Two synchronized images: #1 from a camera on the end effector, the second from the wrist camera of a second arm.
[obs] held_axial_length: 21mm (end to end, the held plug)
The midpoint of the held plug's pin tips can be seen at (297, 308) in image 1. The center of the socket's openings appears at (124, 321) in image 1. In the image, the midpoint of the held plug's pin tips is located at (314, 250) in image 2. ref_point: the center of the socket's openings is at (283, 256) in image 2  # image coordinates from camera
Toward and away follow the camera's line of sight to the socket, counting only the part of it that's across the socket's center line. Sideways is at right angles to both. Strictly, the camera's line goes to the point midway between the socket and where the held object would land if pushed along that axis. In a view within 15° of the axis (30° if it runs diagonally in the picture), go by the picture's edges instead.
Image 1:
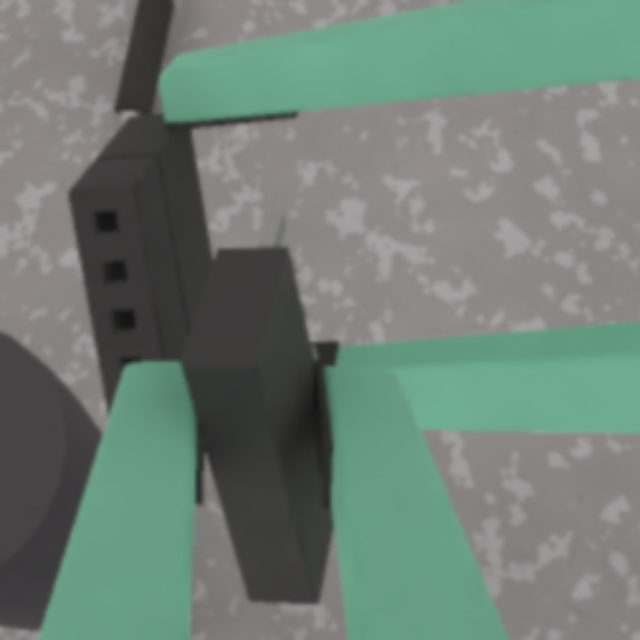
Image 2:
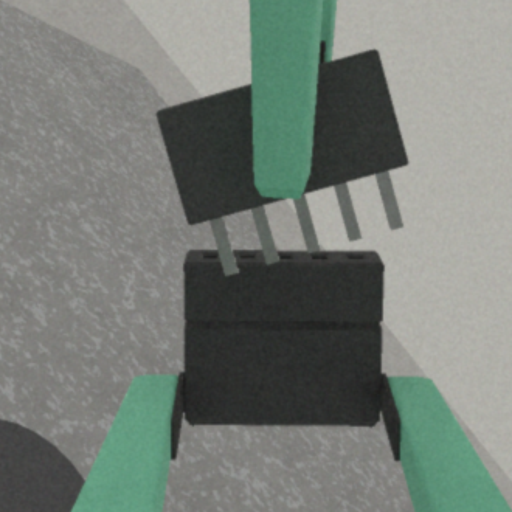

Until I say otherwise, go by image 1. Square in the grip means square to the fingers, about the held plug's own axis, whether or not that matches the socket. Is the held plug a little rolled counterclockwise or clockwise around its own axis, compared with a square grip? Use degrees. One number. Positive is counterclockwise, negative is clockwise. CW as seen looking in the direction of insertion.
14
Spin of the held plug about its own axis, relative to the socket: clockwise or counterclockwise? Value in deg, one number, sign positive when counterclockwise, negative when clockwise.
-1
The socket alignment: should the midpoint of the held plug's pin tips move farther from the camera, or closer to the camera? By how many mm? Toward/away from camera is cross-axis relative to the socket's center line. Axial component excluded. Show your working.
Image 1: leading end at (297, 308), socket at (124, 321)
Image 2: leading end at (314, 250), socket at (283, 256)
Let g be the gap along the axis, d the offset away from image 1's camera, and s the offset to the right in image 1
s ≈ 14.2 mm
In image 1 it looks -9.0 mm out along the axis: 0.5 g + 0.86 d - 0.08 s = -9.0
In image 2 it looks 0.7 mm out along the axis: 0.96 g + 0.13 d - 0.23 s = 0.7
Solving: g = 5.8 mm, d = -12.5 mm
So: farther, 12.5 mm
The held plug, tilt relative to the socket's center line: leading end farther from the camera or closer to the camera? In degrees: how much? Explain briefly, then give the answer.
If it were straight, the held plug would be seen about 27° from end-on
It's seen about 43° from end-on
Its rear end leans 43 - 27 = 16° farther from the camera, so its leading end points closer to the camera
So: closer, 16 degrees
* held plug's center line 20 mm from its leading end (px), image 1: (254, 480)
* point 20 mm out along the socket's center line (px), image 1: (62, 426)
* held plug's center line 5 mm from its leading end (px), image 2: (302, 210)
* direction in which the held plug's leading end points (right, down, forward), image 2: [0.27, 0.96, 0.07]
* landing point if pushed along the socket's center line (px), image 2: (313, 298)
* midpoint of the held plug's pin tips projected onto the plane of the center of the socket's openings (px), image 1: (307, 281)
